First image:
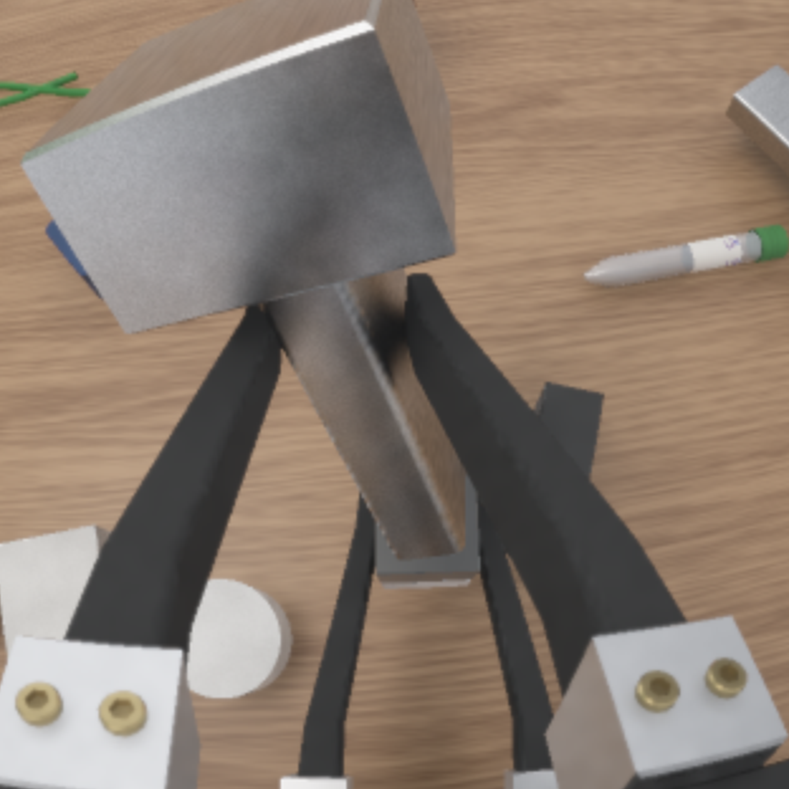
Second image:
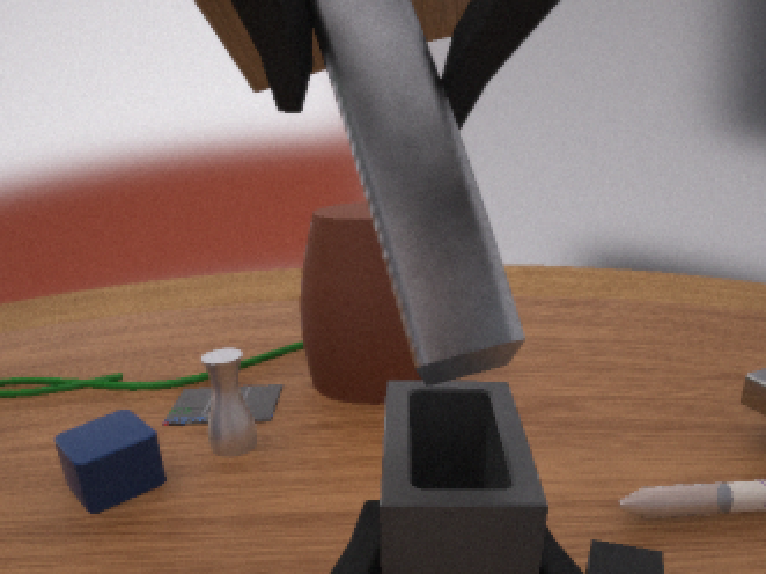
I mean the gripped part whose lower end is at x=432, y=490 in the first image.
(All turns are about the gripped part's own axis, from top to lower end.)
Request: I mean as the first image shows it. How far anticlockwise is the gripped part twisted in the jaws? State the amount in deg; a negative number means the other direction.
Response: -9.9

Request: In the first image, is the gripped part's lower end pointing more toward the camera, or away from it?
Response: away

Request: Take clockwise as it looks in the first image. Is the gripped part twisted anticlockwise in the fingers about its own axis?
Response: no
